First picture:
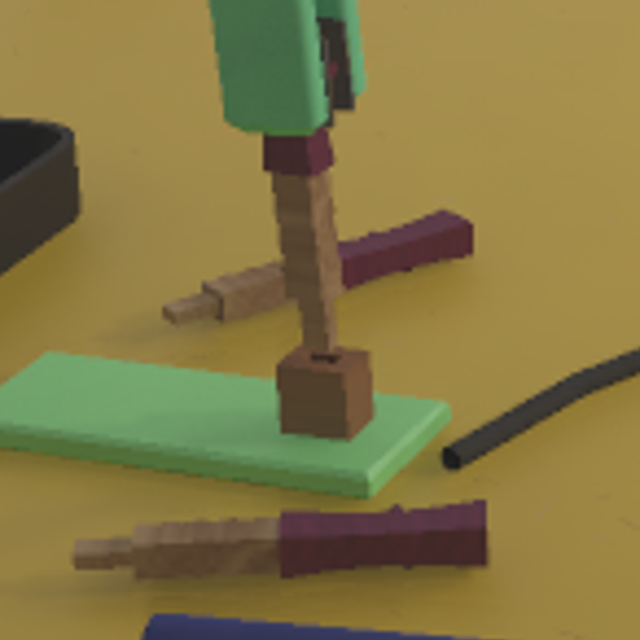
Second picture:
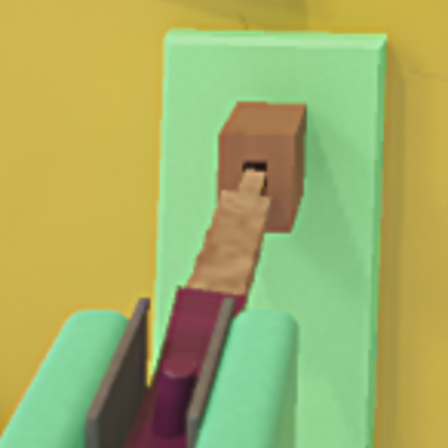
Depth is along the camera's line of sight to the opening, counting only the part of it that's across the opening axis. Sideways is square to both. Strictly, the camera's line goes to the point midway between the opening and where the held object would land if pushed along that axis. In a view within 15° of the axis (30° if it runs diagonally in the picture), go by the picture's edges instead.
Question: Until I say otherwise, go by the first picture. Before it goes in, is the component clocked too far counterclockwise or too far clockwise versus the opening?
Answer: clockwise

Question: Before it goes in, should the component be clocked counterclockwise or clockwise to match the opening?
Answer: counterclockwise

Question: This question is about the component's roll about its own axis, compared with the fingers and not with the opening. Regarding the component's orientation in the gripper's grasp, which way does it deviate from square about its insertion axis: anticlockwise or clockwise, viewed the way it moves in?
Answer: Clockwise

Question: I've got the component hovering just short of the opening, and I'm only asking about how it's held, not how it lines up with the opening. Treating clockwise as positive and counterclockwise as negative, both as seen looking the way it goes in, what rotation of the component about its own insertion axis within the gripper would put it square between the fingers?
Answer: -9°

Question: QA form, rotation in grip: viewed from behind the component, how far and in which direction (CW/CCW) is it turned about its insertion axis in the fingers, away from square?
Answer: 9° CW

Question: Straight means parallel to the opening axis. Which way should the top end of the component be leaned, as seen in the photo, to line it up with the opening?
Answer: Right

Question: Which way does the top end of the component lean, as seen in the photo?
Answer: Left

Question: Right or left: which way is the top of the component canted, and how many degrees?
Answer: Left, 3 degrees
